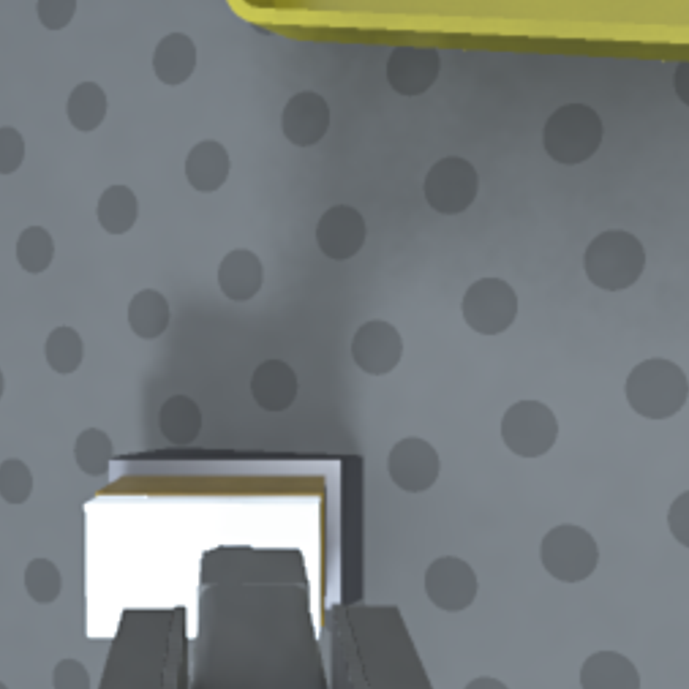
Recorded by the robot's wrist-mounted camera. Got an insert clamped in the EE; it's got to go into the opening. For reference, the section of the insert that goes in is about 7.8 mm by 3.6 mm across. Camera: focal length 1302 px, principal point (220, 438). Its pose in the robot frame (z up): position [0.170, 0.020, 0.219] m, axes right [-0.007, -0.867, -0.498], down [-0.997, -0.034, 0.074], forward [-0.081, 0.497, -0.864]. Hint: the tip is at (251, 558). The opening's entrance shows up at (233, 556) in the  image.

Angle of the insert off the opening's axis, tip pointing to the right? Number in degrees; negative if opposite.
-5
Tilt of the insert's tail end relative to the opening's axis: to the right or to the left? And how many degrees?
5 degrees right
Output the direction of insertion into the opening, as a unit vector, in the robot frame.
[0.00, 0.41, -0.91]
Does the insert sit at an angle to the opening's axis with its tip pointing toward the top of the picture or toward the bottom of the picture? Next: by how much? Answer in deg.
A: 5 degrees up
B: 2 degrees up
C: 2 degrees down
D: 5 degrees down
A
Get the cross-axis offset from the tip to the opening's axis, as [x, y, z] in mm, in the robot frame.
[-0.2, 2.6, 1.2]
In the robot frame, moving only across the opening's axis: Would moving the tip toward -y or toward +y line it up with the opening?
+y
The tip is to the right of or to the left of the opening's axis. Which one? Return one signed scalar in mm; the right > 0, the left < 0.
+2.8
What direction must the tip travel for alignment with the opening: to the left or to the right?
Left
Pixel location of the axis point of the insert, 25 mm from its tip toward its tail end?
(254, 607)
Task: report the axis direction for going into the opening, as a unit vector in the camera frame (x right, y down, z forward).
[0.10, -0.08, 0.99]
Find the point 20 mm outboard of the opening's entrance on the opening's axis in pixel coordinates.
(221, 582)
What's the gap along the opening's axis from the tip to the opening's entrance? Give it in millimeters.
Can't tell exactly when looking along the axis: about 0 to 11 mm. A side view would help.
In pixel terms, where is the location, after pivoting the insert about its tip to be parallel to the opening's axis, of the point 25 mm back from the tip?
(237, 592)
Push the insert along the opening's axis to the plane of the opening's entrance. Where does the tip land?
(252, 555)
